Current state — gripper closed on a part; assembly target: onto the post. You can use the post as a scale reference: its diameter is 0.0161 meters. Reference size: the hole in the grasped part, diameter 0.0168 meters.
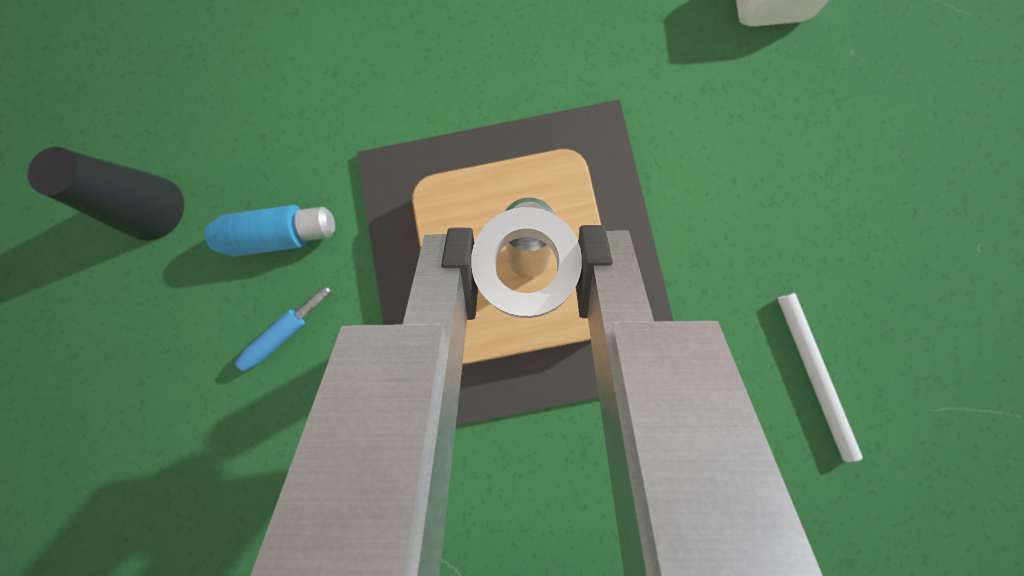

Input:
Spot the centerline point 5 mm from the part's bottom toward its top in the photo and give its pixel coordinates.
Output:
(526,263)
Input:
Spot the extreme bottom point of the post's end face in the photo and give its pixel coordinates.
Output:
(529,242)
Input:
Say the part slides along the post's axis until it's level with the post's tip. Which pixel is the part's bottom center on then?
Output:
(526,269)
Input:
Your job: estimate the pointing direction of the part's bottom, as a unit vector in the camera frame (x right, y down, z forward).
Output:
[0.03, 0.14, 0.99]
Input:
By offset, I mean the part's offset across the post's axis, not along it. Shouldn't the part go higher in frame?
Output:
Yes
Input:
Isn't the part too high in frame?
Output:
No
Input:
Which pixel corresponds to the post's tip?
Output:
(529,222)
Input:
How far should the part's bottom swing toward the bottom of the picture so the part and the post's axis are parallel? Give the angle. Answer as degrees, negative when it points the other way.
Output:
0.0
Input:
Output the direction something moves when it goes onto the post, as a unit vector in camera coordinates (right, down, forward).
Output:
[0.03, 0.14, 0.99]
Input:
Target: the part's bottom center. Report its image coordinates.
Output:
(526,266)
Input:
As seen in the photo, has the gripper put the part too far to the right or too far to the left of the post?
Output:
It has put it too far to the left.
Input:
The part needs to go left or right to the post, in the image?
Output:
Right
